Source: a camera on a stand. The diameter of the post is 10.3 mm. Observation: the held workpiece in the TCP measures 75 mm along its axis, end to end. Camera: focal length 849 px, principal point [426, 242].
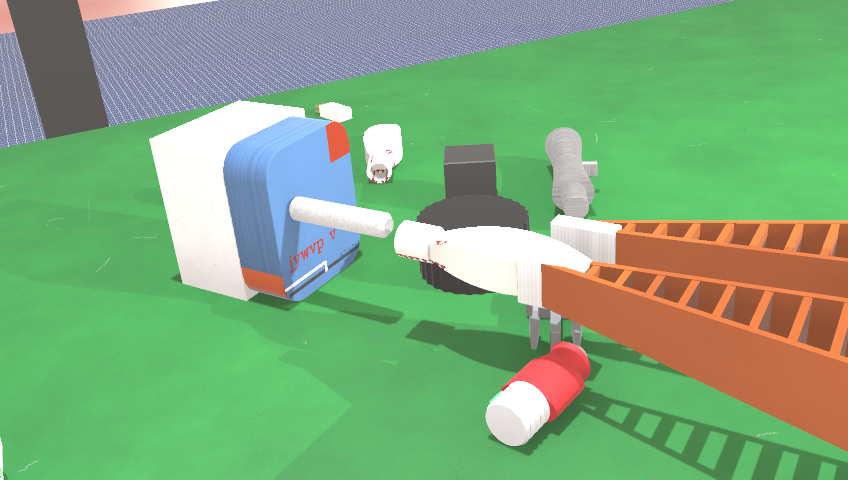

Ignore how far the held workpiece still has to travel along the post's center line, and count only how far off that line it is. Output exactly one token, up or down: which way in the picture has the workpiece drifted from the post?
down
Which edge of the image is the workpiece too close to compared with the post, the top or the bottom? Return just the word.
bottom
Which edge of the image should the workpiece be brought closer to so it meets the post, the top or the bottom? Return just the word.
top
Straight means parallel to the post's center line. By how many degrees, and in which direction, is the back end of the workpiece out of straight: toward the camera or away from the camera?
2°, away from the camera
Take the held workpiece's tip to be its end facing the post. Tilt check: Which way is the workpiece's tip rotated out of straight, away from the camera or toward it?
The tip is rotated 2° toward the camera.
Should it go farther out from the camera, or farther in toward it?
Farther out from the camera, 1.7 mm.
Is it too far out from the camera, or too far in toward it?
Too far in toward the camera, 1.7 mm.
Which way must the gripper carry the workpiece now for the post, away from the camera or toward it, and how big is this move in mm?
Away from the camera, 1.7 mm.
